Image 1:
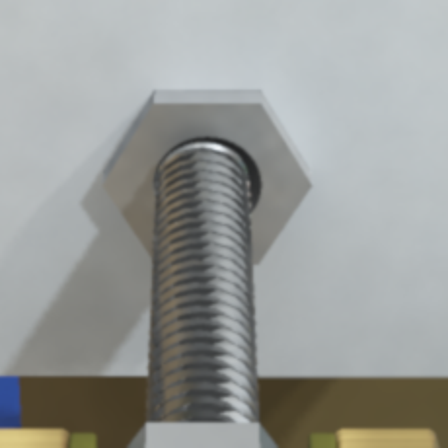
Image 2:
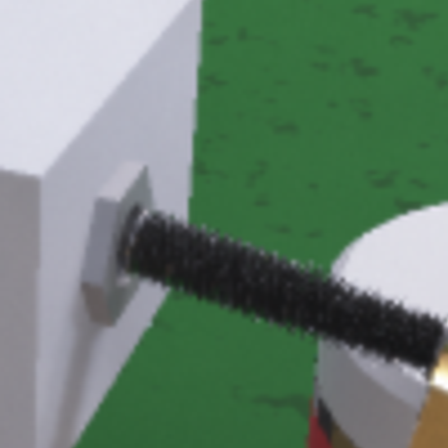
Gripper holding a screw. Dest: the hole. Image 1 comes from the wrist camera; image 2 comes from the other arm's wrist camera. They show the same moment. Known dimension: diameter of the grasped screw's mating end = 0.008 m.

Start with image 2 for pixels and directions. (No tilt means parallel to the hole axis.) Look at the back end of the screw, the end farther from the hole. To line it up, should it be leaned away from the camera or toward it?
Toward it
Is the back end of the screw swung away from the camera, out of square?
Yes
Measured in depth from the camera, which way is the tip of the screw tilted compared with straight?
Toward the camera
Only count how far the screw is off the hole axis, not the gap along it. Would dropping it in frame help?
Yes
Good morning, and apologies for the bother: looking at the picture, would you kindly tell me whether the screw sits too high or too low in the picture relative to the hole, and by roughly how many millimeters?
Too high, by 0.8 mm
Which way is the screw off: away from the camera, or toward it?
toward
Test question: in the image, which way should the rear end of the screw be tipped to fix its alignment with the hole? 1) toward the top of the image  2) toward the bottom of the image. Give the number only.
1
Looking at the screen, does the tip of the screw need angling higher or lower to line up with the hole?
Lower
